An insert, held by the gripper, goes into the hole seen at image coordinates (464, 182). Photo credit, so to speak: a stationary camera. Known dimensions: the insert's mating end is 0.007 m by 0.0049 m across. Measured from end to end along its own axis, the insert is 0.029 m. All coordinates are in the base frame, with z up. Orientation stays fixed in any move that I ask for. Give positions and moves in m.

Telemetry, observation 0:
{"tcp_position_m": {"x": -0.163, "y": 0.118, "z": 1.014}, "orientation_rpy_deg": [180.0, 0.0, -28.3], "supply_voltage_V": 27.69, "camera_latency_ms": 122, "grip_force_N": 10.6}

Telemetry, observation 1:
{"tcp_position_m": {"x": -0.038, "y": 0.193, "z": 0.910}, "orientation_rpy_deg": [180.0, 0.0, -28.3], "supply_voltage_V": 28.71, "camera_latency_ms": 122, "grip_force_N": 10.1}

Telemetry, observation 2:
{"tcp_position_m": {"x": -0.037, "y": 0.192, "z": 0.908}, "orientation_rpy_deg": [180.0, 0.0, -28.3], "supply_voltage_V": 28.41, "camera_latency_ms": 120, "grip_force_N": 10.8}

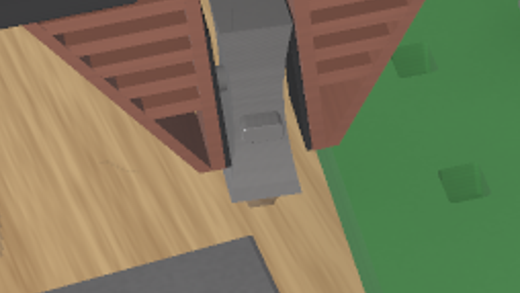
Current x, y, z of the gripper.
{"x": -0.037, "y": 0.192, "z": 0.908}
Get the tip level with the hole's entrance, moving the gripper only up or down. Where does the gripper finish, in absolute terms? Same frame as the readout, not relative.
{"x": -0.037, "y": 0.192, "z": 0.905}
